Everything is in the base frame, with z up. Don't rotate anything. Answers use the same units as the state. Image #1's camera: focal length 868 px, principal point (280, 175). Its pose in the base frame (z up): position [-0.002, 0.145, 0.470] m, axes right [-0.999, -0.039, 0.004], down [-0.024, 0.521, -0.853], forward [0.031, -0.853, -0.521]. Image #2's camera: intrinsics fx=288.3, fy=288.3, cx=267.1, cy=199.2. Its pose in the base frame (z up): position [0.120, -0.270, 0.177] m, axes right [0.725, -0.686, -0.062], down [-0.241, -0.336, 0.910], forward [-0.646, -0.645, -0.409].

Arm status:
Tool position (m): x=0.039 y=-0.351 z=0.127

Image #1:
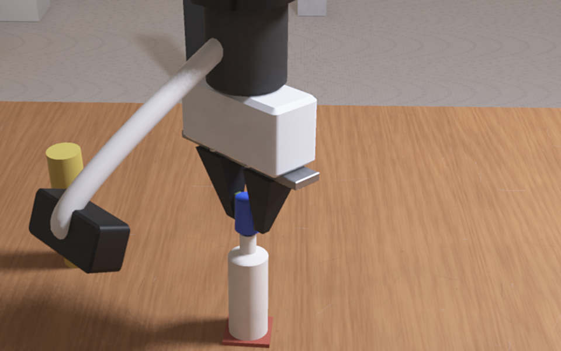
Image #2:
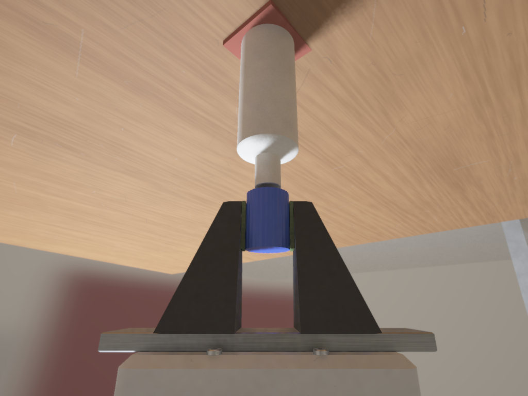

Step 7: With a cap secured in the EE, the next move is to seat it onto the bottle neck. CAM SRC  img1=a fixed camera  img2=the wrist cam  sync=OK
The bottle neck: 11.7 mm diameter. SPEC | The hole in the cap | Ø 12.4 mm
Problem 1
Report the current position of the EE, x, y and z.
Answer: x=0.039 y=-0.351 z=0.127

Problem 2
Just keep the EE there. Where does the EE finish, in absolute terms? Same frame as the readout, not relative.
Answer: x=0.039 y=-0.351 z=0.127
